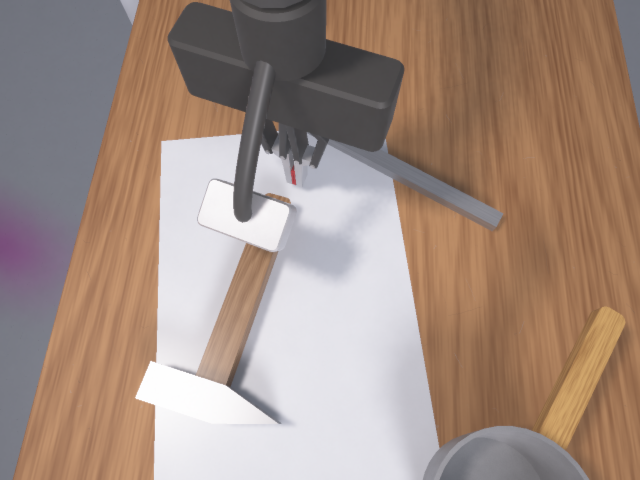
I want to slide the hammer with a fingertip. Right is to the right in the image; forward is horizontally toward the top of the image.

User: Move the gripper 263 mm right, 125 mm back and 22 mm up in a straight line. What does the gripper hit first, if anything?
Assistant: Nothing
